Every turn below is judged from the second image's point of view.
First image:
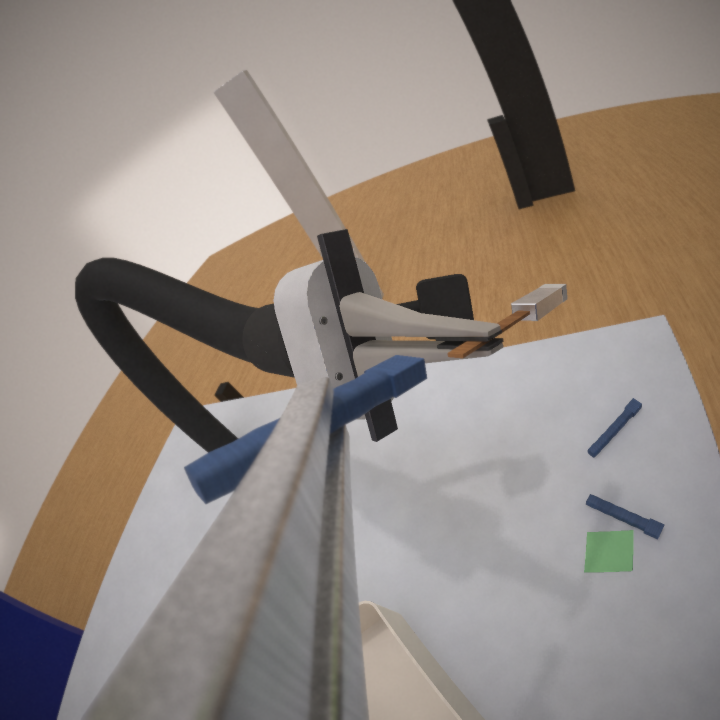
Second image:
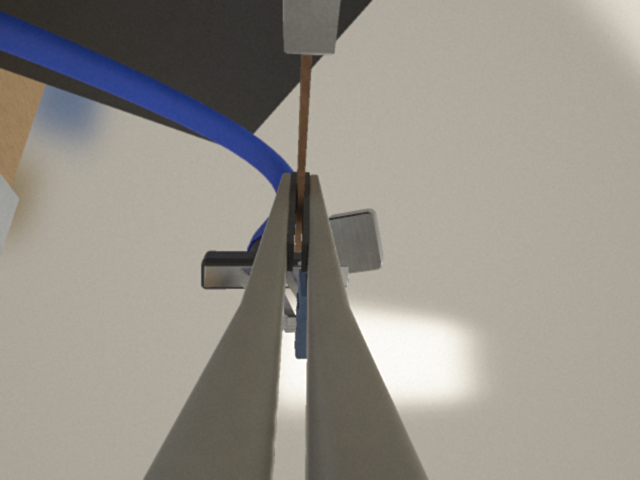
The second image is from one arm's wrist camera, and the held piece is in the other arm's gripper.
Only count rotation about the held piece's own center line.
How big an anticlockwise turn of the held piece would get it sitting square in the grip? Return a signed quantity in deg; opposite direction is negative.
2
